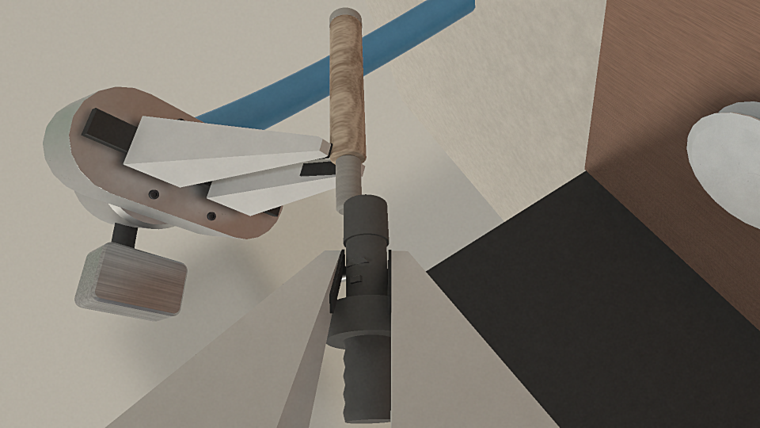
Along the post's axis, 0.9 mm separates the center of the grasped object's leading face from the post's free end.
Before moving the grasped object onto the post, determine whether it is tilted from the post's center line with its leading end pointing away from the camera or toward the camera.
away

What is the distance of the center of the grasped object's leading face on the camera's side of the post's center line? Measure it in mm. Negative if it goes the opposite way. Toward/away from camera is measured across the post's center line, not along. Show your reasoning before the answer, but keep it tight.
Leading end at (365, 205), post at (349, 211)
Gap along the axis ≈ 0.9 mm
Pushed straight on, it lands at (365, 202)
Its miss has a component of 8.4 px toward the camera
Scale that way ≈ 1.12 px/mm
Offset = 8.4 / 1.12 = 7.5 mm
Final answer: 7.5
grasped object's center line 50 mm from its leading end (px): (368, 350)
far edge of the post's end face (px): (349, 215)
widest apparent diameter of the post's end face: 21 px
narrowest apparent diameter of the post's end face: 8 px
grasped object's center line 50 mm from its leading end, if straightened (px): (370, 353)
